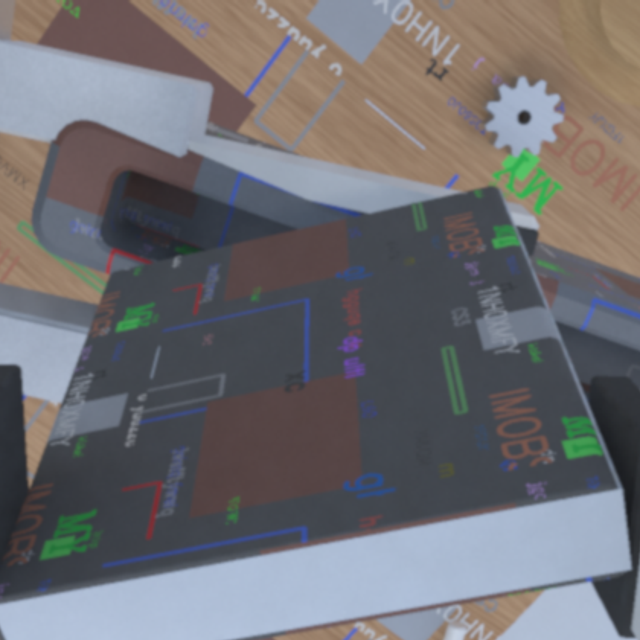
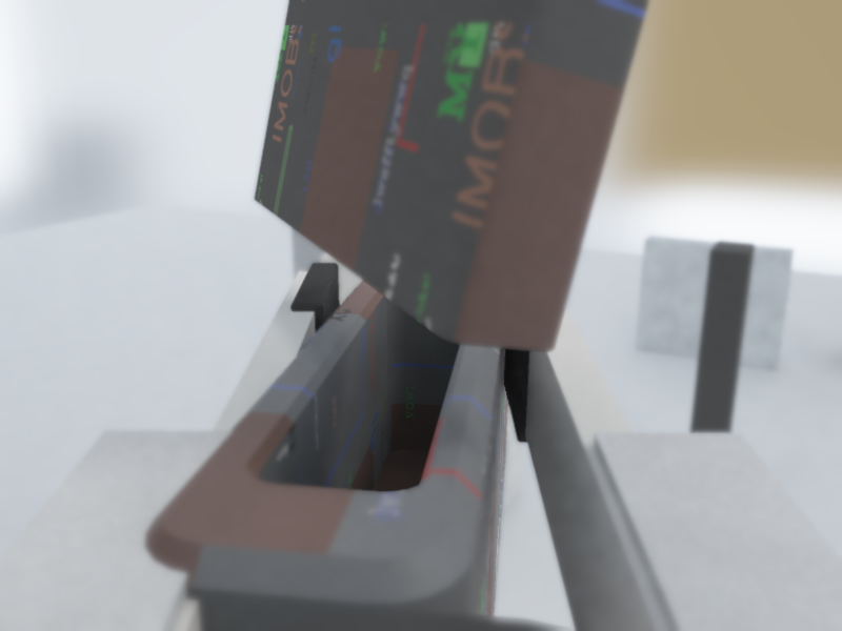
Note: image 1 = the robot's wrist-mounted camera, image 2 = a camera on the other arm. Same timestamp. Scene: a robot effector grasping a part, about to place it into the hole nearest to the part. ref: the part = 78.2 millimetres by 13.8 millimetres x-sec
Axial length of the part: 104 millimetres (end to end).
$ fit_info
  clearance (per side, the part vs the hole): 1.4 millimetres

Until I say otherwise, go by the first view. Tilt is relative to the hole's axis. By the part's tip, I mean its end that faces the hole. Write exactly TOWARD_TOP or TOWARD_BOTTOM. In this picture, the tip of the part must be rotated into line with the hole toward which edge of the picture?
TOWARD_BOTTOM
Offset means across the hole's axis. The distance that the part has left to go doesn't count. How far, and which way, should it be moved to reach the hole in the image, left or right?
3 mm left
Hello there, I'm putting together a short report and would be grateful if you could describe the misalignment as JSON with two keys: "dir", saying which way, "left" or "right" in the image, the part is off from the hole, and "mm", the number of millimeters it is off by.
{"dir": "right", "mm": 3}
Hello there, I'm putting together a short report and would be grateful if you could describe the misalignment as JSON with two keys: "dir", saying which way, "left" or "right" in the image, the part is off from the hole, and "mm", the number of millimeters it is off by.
{"dir": "right", "mm": 3}
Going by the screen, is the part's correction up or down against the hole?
The correction is down on the screen.
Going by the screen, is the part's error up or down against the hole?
The error is up on the screen.
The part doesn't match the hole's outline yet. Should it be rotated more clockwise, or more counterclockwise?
It should be rotated more clockwise.
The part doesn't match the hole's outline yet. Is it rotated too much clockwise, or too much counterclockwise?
It's rotated too much counterclockwise.
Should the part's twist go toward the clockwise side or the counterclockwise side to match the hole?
clockwise
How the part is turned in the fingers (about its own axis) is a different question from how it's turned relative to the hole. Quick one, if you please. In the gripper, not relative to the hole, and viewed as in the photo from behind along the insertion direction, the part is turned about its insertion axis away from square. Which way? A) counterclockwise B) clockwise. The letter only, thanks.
A
